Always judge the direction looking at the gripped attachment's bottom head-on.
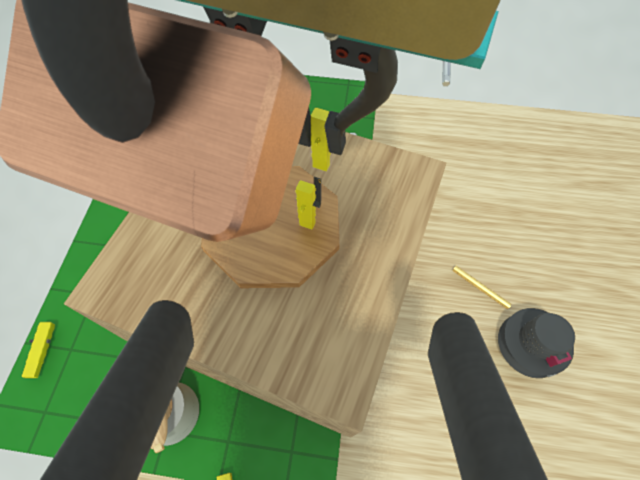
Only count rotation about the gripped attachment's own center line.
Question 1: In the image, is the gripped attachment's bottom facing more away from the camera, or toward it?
Away
